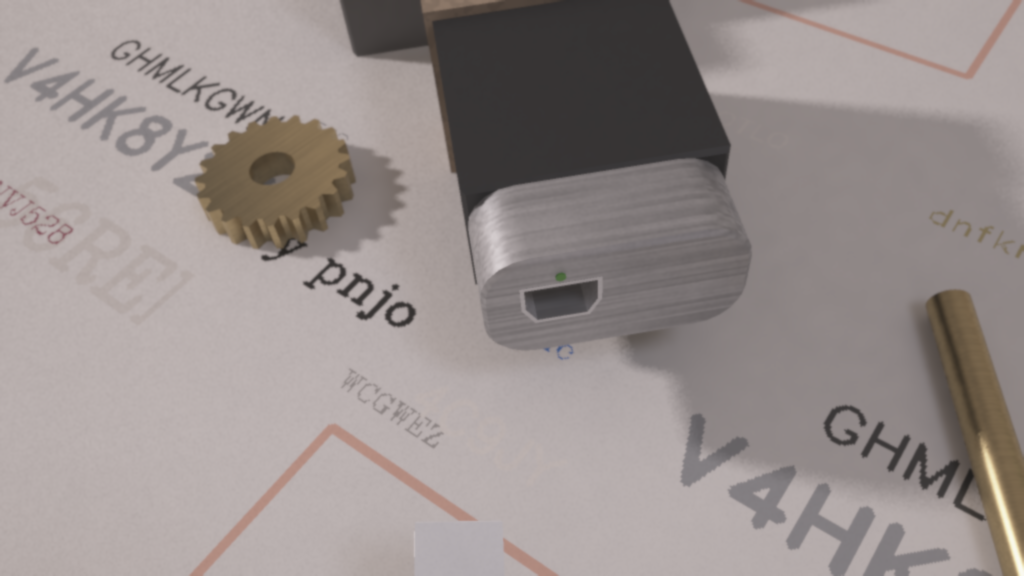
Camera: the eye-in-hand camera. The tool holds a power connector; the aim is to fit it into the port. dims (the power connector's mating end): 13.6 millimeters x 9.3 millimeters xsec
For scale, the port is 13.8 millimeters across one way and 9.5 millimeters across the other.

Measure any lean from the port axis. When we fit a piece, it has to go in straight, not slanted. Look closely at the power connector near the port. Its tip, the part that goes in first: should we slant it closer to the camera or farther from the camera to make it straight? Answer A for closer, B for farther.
B
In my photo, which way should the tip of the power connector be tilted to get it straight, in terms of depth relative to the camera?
Away from the camera
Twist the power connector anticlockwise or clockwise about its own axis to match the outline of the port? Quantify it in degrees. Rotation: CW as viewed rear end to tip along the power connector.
Anticlockwise, 9°
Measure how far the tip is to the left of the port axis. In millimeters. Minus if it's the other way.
24.5
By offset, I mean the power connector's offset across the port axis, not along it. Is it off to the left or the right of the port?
left
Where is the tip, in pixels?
(457, 528)
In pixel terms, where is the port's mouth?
(561, 301)
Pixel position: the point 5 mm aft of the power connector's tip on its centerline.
(457, 560)
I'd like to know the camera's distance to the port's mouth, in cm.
17.4 cm
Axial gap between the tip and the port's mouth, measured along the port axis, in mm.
40.7 mm
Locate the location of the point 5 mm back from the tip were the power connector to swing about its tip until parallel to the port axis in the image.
(461, 558)
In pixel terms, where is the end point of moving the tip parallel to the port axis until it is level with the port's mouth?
(432, 323)
